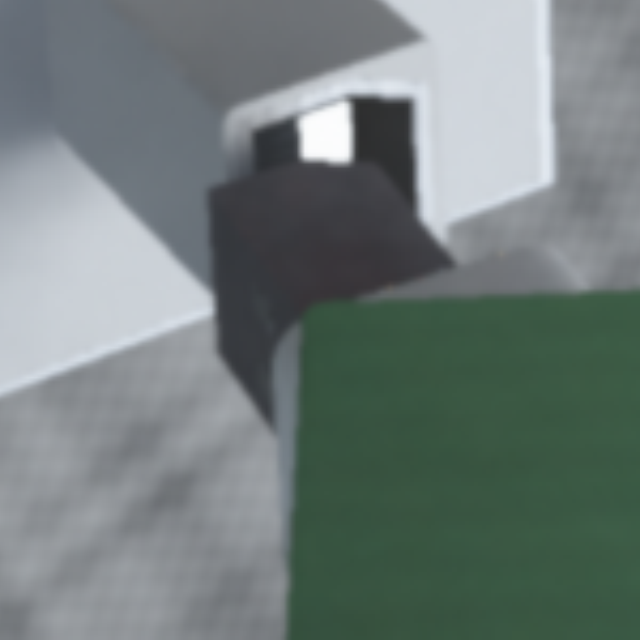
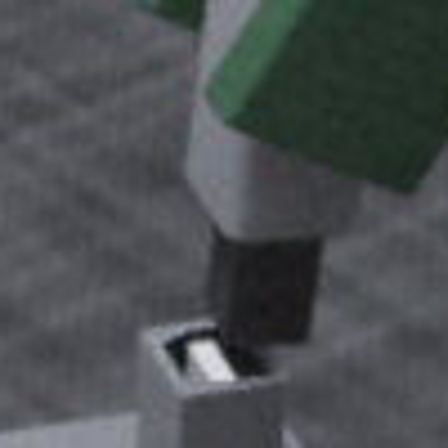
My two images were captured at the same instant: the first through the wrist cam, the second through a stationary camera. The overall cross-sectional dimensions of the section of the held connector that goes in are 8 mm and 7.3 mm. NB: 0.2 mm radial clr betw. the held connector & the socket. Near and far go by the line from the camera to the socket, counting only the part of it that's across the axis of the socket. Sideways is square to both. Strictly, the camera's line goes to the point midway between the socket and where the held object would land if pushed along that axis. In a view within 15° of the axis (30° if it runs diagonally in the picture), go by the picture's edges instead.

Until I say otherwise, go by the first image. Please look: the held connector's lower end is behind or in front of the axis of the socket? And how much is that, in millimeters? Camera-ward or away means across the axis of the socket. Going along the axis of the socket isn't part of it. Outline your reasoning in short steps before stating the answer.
The first image: tip at [292, 242], socket at [337, 184]
The second image: tip at [253, 324], socket at [212, 355]
Let g be the gap along the axis, d the offset away from the first image's camera, and s the offset downward in the first image
s ≈ 2.9 mm
In the first image it looks 0.2 mm out along the axis: 0.68 g + 0.74 d - 0.01 s = 0.2
In the second image it looks 3.4 mm across the axis (right is positive): -0.82 d + 0.57 s = 3.4
Solving: g = 2.7 mm, d = -2.1 mm
Answer: in front, 2.1 mm
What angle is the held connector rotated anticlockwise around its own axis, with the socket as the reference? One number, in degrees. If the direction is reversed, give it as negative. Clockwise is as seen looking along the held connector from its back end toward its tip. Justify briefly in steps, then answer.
Across its tip, its midline runs from [209, 268] to [375, 216]
Matched to the socket, that would run from [209, 268] to [375, 216]
So it's rolled about 0°
Answer: 0
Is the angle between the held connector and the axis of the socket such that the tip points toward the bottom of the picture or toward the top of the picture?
up
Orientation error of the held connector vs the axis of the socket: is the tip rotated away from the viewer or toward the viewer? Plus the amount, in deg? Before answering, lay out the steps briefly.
If it were straight, the held connector would be seen about 43° from end-on
It's seen about 41° from end-on
Its back end leans 43 - 41 = 2° toward the viewer, so its tip points away from the viewer
Answer: away, 2°
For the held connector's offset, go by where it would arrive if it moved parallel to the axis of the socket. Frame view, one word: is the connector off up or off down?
down
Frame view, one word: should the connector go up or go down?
up
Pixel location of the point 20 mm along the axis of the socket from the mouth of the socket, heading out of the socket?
[598, 432]
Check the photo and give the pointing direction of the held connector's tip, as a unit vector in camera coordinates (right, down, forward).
[-0.47, -0.36, 0.81]
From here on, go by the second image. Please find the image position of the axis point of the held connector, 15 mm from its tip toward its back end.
[273, 175]
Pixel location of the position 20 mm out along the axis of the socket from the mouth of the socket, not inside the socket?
[221, 161]
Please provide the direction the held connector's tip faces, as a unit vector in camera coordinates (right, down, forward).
[-0.05, 0.90, 0.42]
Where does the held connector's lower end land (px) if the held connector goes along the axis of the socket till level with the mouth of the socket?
[251, 349]
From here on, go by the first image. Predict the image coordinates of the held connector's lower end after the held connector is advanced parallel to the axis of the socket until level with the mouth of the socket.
[261, 210]
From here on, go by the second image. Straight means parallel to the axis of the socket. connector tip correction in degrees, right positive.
4
